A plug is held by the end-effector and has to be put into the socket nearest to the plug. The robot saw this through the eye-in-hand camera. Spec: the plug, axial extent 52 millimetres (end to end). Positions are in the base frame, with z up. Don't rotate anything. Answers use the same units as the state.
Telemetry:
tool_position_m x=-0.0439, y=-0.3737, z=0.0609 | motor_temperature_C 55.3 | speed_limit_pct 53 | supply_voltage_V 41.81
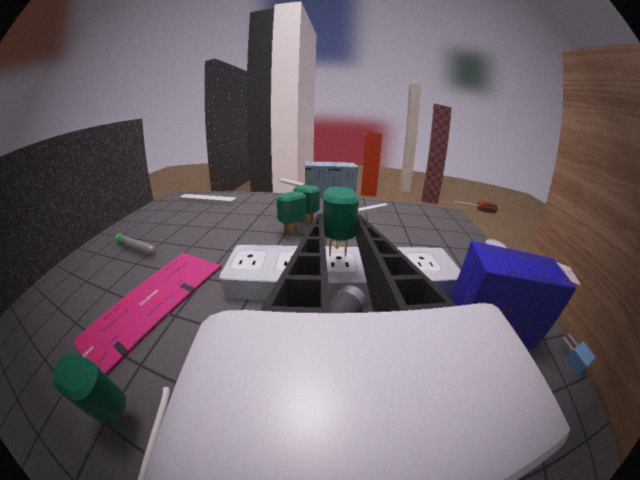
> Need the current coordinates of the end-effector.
x=-0.0439, y=-0.3737, z=0.0609

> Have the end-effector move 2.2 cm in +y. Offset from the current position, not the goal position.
x=0.0000, y=0.0220, z=0.0000
